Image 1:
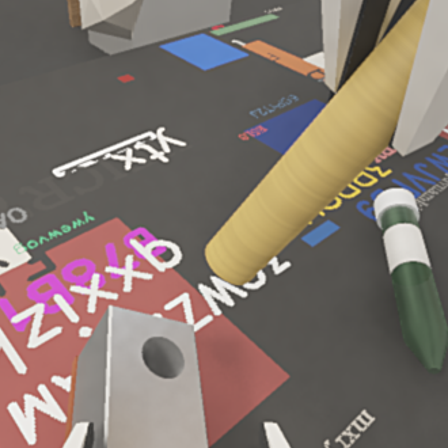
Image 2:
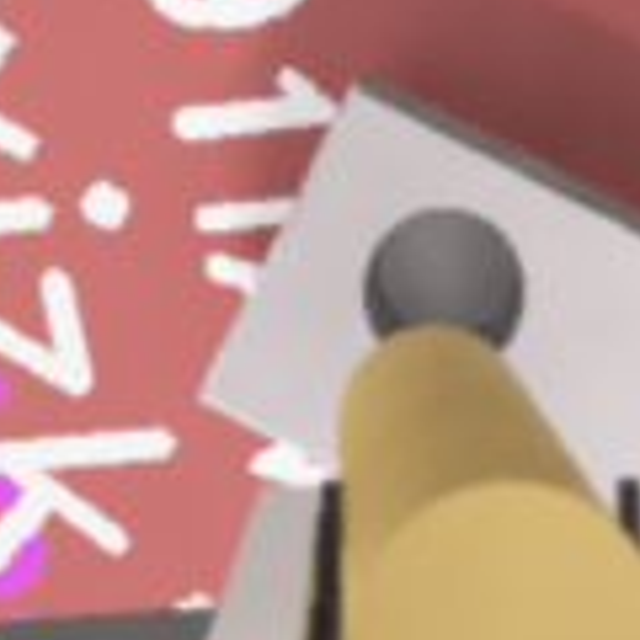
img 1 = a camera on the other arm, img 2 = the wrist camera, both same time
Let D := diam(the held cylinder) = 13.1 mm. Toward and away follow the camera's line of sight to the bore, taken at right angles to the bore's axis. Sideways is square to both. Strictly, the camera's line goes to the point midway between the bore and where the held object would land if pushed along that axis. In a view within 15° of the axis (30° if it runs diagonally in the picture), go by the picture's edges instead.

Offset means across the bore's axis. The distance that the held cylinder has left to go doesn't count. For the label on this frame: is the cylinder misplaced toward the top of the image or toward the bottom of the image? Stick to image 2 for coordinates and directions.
Bottom

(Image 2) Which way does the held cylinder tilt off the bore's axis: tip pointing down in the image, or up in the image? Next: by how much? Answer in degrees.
down, 1 degree

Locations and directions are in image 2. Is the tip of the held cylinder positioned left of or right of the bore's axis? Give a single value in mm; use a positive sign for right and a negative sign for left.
-0.1
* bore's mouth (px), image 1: [163, 356]
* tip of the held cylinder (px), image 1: [229, 262]
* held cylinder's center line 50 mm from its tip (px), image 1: [390, 90]
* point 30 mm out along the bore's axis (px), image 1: [211, 297]
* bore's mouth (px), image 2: [444, 291]
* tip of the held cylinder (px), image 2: [433, 427]
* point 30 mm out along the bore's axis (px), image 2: [438, 335]
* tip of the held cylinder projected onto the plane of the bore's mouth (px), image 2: [443, 342]
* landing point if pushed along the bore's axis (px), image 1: [152, 360]
